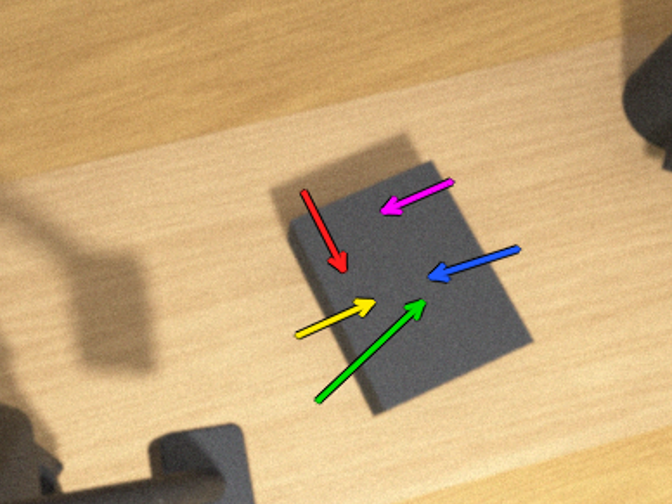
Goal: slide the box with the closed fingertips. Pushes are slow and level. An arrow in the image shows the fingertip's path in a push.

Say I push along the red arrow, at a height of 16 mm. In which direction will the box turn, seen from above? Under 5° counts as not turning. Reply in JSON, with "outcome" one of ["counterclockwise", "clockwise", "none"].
{"outcome": "counterclockwise"}
